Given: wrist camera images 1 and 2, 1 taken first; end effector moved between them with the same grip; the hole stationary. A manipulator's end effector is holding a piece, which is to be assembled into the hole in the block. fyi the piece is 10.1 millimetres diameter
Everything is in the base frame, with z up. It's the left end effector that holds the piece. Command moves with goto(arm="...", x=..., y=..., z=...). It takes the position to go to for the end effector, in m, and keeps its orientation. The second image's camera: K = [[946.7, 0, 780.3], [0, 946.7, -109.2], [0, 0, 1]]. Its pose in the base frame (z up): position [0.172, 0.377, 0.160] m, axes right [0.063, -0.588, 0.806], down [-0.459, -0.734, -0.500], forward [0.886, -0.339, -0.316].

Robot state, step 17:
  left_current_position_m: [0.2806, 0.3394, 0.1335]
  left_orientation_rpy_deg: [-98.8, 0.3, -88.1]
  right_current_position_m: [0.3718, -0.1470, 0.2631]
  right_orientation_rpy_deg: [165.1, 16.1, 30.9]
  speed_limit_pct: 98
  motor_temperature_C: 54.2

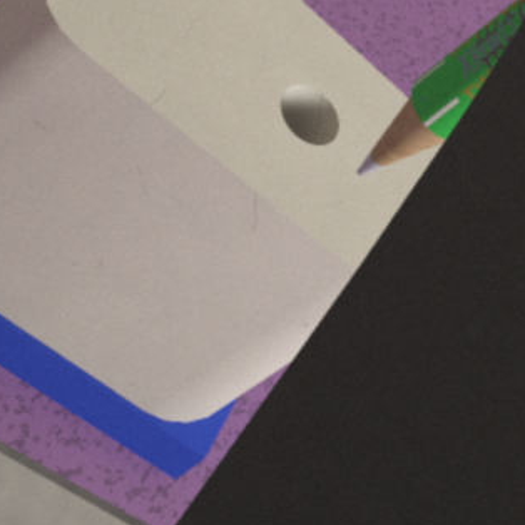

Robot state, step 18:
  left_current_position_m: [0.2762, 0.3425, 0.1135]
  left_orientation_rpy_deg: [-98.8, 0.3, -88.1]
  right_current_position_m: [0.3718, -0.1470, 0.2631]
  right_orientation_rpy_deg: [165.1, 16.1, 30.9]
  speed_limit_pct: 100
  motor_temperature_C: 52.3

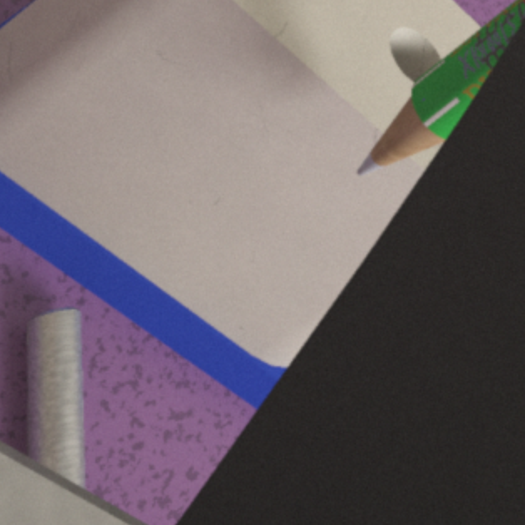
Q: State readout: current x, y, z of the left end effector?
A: [0.2762, 0.3425, 0.1135]
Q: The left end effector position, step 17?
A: [0.2806, 0.3394, 0.1335]
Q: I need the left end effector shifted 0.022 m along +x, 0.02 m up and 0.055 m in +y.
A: goto(arm="left", x=0.2982, y=0.3975, z=0.1335)
